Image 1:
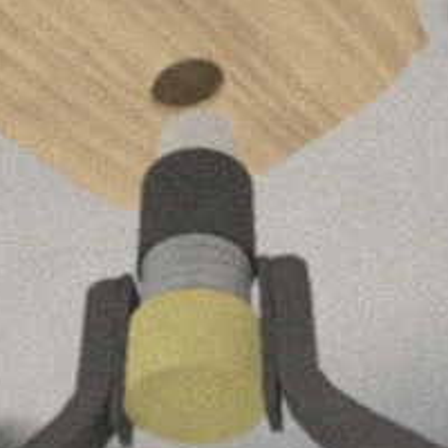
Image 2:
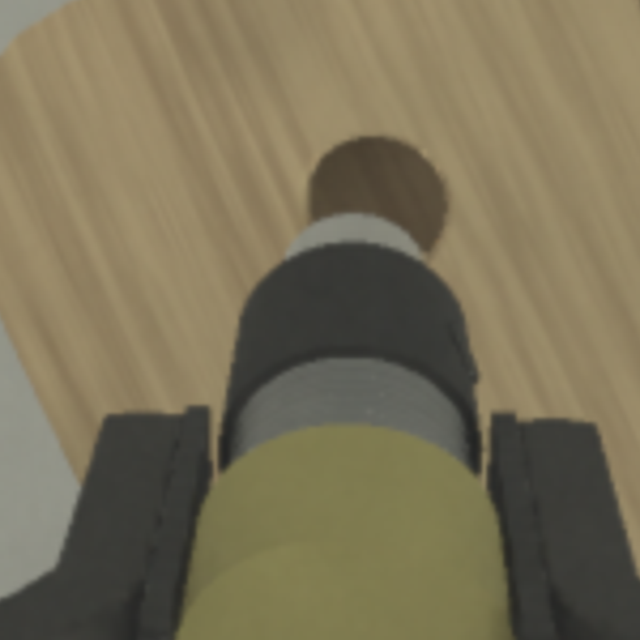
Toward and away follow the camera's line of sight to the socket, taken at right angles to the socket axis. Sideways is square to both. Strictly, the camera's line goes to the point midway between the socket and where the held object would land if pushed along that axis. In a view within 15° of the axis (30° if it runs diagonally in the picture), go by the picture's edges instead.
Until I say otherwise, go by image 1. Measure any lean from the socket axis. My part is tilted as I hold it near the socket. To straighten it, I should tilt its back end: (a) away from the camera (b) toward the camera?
a
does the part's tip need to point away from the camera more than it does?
no
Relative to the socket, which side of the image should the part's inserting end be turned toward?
Left
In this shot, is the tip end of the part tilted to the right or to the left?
It's tilted to the right.
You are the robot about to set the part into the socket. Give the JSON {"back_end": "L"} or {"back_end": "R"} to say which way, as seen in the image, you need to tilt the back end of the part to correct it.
{"back_end": "R"}
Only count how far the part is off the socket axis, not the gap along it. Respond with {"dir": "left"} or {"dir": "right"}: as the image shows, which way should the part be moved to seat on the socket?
{"dir": "right"}
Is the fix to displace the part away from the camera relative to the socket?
Yes
